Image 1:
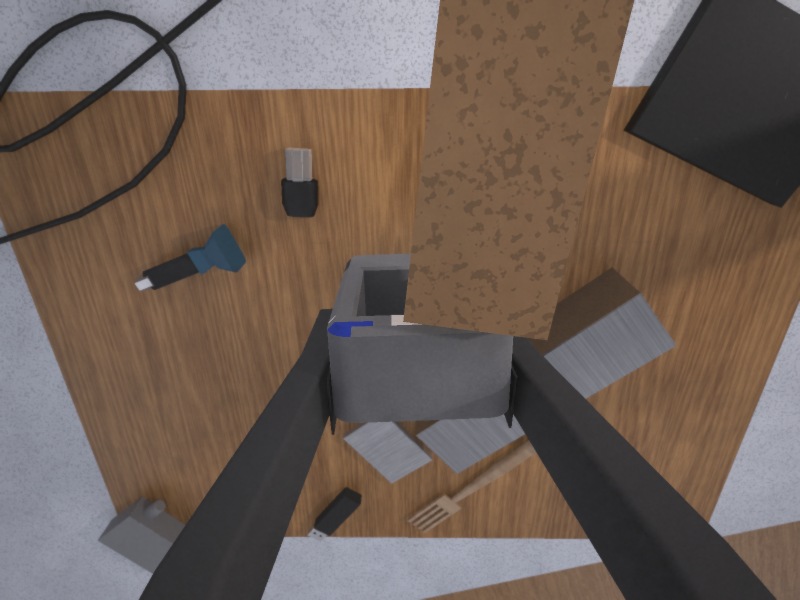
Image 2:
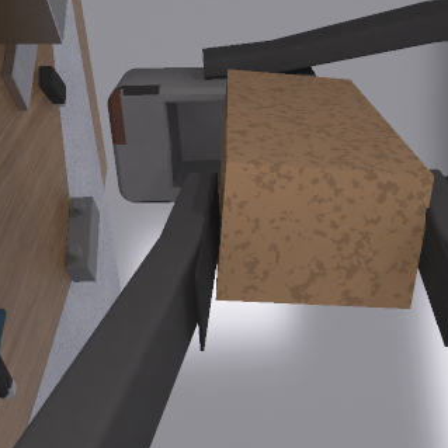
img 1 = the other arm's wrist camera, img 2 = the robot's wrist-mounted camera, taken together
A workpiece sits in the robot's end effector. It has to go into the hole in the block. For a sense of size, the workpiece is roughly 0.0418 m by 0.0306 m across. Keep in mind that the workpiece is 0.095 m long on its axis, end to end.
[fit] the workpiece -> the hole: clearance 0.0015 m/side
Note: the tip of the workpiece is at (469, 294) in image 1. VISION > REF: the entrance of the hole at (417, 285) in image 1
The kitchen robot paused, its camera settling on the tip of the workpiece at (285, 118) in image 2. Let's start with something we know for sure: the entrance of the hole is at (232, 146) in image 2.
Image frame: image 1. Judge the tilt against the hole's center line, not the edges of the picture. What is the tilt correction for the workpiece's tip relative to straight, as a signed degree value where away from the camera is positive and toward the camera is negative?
-3°
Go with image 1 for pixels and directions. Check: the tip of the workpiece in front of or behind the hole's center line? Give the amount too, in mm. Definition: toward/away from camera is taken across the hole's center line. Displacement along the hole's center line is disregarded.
In front, 17.4 mm
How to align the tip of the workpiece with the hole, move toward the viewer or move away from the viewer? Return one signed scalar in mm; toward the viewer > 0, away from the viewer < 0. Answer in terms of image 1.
-17.4
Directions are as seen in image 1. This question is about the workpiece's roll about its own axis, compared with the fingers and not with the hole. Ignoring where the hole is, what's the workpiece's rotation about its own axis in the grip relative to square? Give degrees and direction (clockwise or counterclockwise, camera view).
6° clockwise
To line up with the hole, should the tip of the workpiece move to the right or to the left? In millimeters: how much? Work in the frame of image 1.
Left, 14.2 mm
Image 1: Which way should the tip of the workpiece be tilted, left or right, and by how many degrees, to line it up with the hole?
Right, 7 degrees
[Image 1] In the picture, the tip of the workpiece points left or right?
left
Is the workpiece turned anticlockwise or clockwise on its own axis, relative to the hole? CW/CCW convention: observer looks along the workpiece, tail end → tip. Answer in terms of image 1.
Clockwise
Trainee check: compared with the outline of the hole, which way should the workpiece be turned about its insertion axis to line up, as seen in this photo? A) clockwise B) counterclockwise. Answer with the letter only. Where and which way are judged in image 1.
B
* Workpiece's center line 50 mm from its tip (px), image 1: (507, 76)
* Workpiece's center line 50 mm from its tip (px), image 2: (300, 166)
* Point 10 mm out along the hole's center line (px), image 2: (230, 158)
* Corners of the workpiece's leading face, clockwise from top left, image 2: (227, 69), (350, 79), (338, 163), (221, 155)
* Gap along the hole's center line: 3.3 mm
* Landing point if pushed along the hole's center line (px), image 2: (284, 114)
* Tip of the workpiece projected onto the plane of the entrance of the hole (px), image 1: (469, 306)
